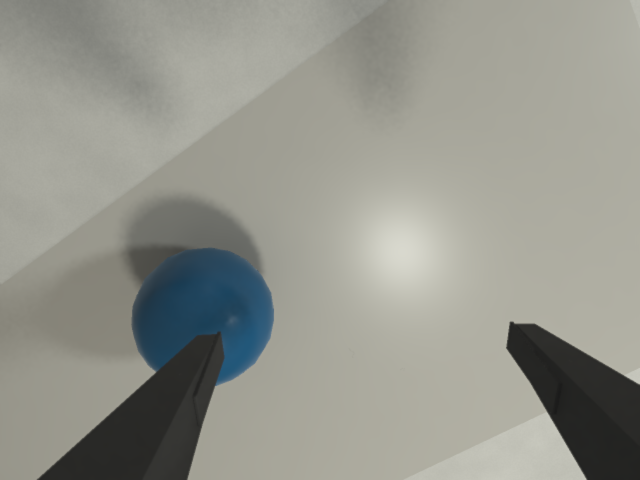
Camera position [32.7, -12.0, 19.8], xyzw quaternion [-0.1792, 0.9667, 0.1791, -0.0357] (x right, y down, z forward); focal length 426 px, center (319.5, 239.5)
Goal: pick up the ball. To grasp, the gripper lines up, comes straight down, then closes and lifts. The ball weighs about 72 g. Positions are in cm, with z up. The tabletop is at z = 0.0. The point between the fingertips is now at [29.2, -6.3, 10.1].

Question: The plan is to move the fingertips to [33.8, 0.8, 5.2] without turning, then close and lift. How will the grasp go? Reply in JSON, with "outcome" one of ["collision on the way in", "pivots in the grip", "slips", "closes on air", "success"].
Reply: {"outcome": "slips"}

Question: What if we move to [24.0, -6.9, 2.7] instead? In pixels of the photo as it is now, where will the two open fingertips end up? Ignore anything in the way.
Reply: [373, 269] and [546, 263]

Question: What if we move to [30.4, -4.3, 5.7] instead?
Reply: [201, 307] and [403, 300]

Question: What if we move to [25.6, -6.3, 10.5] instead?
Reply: [348, 392] and [629, 382]

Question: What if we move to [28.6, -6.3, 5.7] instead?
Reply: [262, 277] and [469, 270]

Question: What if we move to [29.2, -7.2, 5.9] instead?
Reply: [255, 253] and [471, 245]

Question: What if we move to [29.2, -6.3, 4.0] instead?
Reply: [254, 254] and [443, 247]

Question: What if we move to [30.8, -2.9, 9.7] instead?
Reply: [140, 407] and [394, 398]
